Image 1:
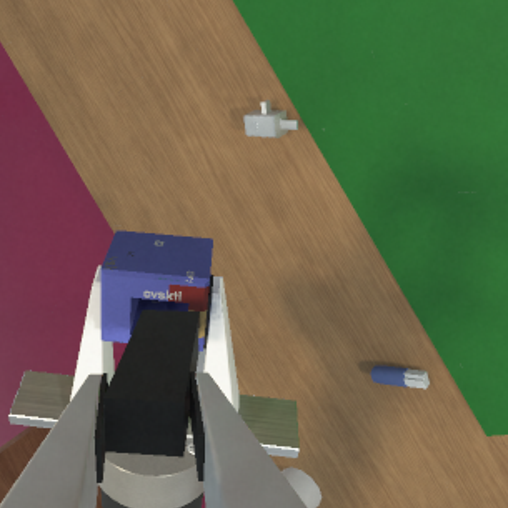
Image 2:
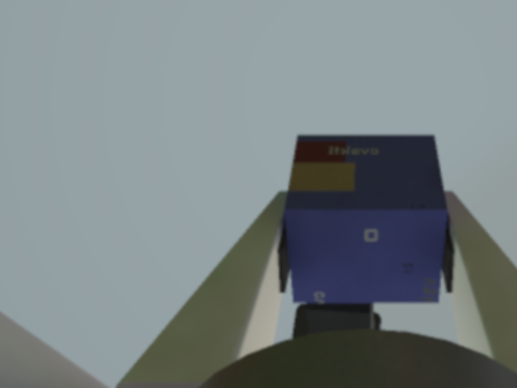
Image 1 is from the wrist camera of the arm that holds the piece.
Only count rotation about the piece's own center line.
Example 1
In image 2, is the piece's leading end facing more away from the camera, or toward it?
toward

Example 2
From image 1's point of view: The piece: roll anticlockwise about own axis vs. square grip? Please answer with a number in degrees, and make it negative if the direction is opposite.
-1
